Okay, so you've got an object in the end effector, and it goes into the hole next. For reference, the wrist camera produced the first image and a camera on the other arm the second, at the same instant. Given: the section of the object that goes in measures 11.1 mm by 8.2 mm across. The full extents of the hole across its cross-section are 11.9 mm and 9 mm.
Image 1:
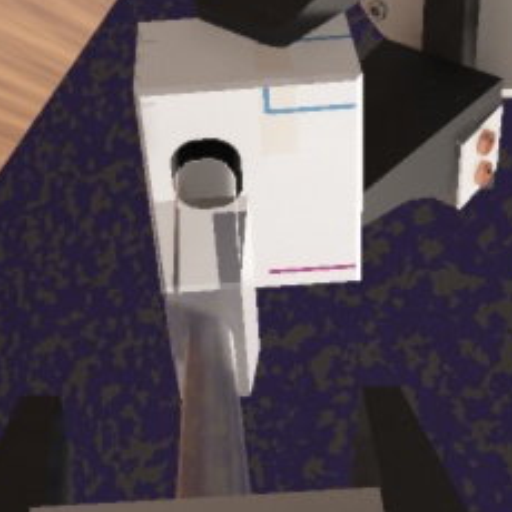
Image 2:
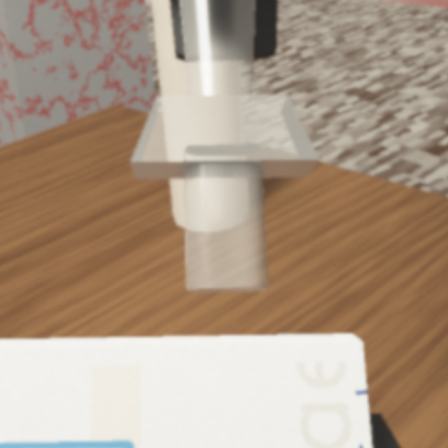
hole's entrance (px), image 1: (206, 174)
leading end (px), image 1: (205, 189)
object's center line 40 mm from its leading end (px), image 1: (212, 447)
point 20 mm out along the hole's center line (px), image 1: (210, 276)
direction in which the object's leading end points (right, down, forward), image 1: [-0.01, -0.50, 0.87]
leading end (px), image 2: (226, 290)
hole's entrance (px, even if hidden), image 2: (209, 339)
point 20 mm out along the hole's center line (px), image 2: (205, 191)
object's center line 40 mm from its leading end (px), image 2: (218, 21)
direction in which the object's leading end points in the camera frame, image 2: [0.01, 0.94, -0.34]
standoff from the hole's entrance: 6.4 mm
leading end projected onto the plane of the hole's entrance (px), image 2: (228, 339)
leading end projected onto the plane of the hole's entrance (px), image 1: (204, 160)
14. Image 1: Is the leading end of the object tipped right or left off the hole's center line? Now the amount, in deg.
0°
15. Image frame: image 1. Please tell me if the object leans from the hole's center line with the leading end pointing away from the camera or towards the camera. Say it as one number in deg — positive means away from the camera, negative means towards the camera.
0
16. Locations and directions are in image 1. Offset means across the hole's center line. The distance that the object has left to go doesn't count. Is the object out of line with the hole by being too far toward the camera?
Yes
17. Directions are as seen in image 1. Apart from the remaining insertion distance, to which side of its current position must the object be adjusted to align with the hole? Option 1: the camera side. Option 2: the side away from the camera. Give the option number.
2
